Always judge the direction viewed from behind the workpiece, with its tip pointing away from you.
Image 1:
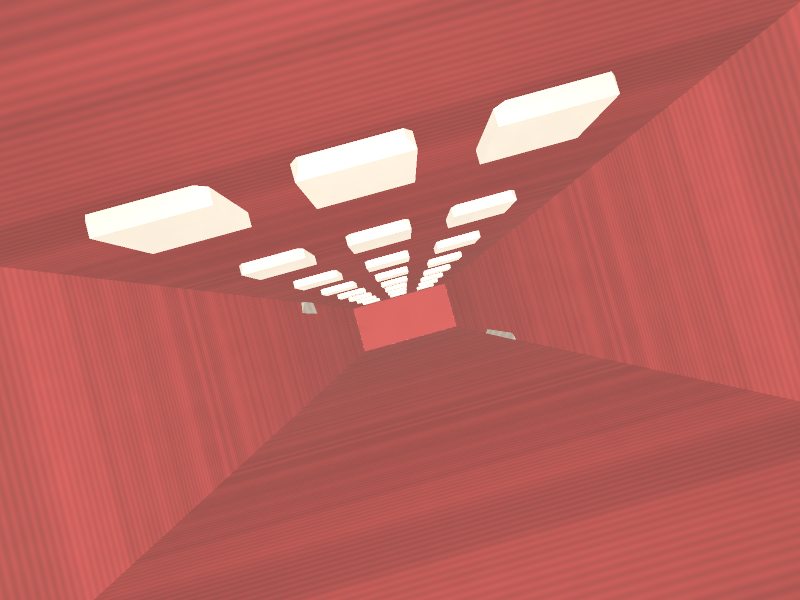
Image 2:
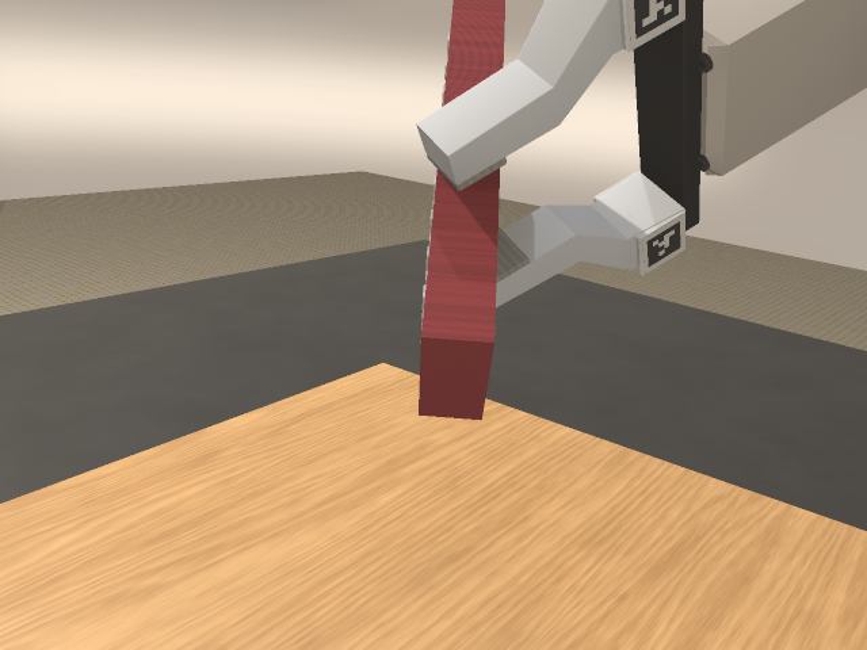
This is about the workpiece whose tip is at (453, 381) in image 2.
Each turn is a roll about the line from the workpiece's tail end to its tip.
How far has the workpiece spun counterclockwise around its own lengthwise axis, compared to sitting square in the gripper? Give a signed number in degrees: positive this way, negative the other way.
+15
